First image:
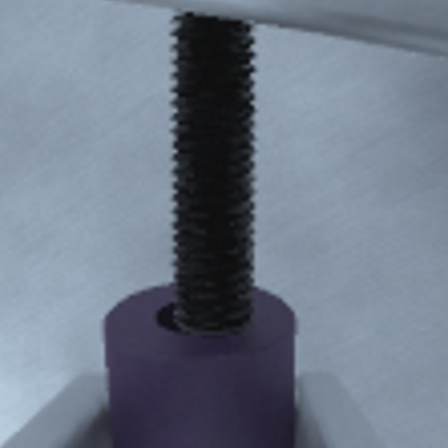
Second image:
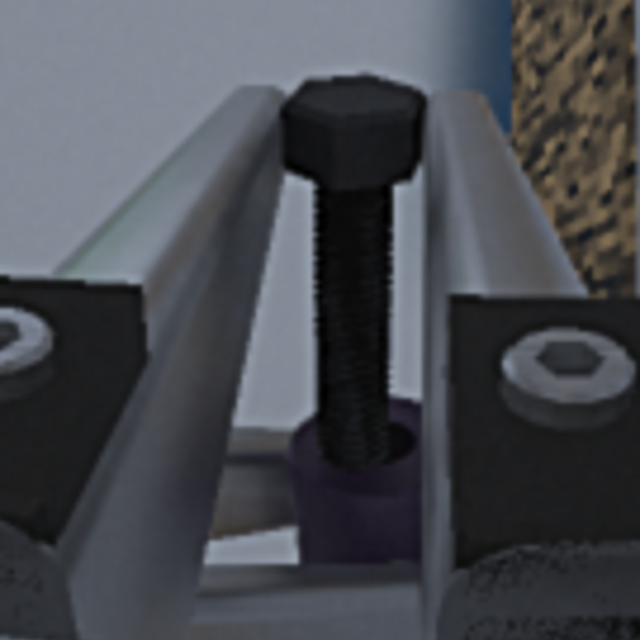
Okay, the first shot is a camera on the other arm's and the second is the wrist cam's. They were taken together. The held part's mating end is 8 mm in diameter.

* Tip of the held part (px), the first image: (213, 322)
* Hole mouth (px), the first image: (199, 315)
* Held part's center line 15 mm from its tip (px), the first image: (213, 171)
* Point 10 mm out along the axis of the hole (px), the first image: (195, 221)
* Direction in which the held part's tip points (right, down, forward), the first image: [0.00, 0.91, 0.41]
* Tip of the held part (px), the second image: (352, 451)
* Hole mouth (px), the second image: (375, 441)
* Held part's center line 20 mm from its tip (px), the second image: (353, 290)
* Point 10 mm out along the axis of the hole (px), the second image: (371, 365)
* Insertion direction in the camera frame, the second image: [0.05, 0.96, 0.29]
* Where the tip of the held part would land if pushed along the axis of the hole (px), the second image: (352, 455)
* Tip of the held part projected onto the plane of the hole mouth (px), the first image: (214, 328)
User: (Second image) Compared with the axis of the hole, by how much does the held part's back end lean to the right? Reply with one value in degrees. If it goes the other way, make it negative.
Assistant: +3
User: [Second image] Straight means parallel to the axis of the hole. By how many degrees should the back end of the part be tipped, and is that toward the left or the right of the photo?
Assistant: 3°, toward the left.
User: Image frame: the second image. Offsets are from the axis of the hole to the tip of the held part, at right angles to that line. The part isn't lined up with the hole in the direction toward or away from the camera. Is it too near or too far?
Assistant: Too near
